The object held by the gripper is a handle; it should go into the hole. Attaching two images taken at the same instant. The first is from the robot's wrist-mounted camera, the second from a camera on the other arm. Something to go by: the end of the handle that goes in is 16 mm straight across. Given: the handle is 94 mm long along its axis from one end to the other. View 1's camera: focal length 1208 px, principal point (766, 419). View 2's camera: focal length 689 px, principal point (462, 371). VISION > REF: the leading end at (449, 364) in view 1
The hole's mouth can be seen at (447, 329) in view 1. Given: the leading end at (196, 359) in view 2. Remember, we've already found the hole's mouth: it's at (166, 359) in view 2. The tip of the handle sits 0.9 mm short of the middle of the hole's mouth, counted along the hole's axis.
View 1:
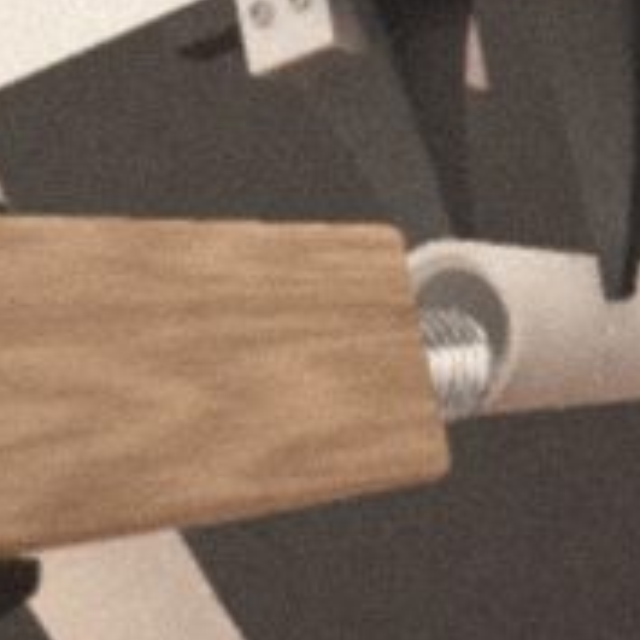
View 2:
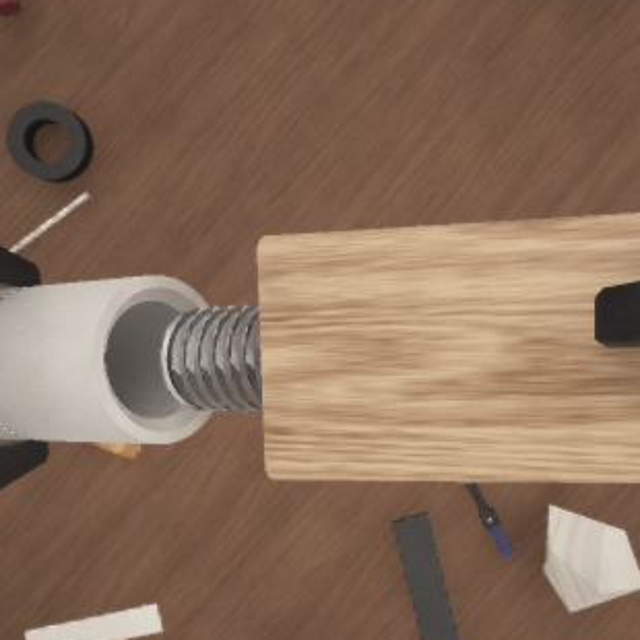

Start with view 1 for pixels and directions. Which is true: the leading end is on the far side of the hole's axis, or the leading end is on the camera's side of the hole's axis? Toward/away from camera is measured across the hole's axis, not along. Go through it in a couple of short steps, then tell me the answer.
View 1: leading end at (449, 364), hole at (447, 329)
View 2: leading end at (196, 359), hole at (166, 359)
Let g be the gap along the axis, d the offset away from view 1's camera, and s the offset downward in view 1
s ≈ 4.9 mm
In view 1 it looks -0.2 mm out along the axis: 0.61 g + 0.79 d - 0.02 s = -0.2
In view 2 it looks 4.2 mm out along the axis: 0.69 g - 0.14 d + 0.71 s = 4.2
Solving: g = 0.9 mm, d = -0.8 mm
Answer: Camera's side
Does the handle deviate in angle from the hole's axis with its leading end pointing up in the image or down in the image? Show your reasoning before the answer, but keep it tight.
Leading end at (449, 364)
50 mm back along its center line: (140, 389)
If it were straight, that would be at (138, 375)
The difference has a component of 14.3 px down in the image
At about 9.9 px/mm, that's 14.3 / 9.9 = 1.4 mm
Its rear end leans asin(1.4 / 50) = 2° that way, so its leading end points up in the image
Answer: Up
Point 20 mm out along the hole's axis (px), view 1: (346, 328)
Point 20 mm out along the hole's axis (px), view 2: (277, 356)
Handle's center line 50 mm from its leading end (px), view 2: (510, 351)
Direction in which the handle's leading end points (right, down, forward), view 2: [-0.93, 0.01, 0.36]
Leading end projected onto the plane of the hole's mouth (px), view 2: (191, 359)
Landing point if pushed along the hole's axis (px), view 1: (453, 364)
